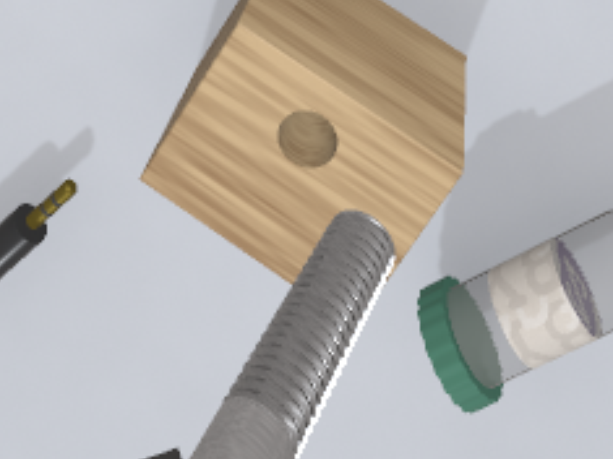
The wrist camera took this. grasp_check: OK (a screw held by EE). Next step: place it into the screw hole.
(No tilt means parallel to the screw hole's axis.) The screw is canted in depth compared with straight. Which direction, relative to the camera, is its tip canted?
Toward the camera
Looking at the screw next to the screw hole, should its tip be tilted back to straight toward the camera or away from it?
Its tip should be tilted back away from the camera.
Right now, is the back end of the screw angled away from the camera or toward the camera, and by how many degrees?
Away from the camera, 8.7 degrees
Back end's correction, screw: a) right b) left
a
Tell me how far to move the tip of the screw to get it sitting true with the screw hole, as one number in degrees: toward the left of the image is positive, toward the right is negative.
14.6°
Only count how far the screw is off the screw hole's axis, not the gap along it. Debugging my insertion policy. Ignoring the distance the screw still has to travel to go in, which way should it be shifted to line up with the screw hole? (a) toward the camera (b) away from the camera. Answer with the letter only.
b
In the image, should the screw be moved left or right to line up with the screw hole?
Left
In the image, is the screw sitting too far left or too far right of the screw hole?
Right
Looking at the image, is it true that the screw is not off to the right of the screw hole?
No
